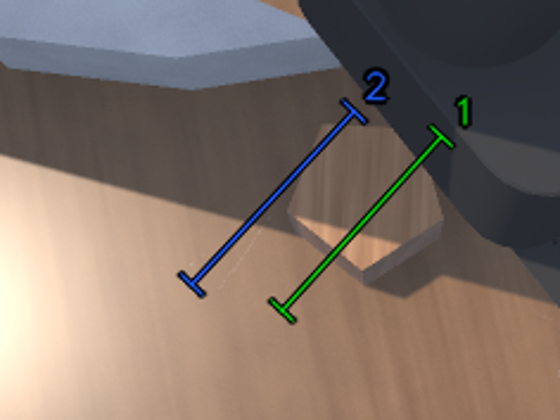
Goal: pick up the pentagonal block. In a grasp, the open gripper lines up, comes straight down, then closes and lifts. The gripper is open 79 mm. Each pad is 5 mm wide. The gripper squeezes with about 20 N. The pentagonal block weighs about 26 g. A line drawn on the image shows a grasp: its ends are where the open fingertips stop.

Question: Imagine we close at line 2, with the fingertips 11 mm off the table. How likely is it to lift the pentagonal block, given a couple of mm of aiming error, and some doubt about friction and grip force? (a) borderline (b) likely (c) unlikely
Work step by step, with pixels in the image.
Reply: Open fingertips: (191, 284) and (354, 111)
Way in: clear.
The fingers overlap it by 17 mm from their tips.
They only catch its edge, so the first finger pushes it aside.
Answer: c
